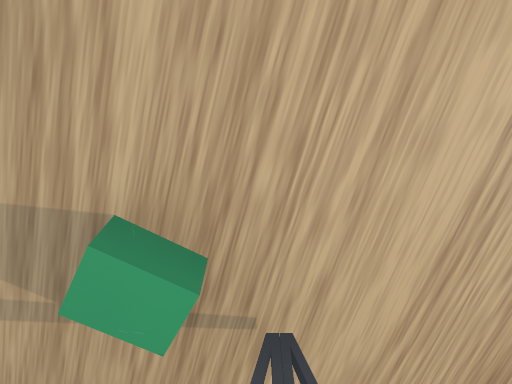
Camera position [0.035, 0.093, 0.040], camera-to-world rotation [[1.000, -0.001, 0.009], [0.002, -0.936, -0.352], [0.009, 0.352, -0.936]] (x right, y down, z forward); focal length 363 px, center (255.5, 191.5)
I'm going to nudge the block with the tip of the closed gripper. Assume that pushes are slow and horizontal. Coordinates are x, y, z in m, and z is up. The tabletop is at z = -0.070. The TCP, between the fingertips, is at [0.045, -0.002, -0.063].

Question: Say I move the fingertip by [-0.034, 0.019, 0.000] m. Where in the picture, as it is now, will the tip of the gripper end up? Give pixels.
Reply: [178, 294]

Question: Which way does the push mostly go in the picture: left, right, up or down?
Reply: left

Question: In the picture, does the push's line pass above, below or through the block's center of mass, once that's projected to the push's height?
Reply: Through it

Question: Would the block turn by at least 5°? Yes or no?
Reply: No
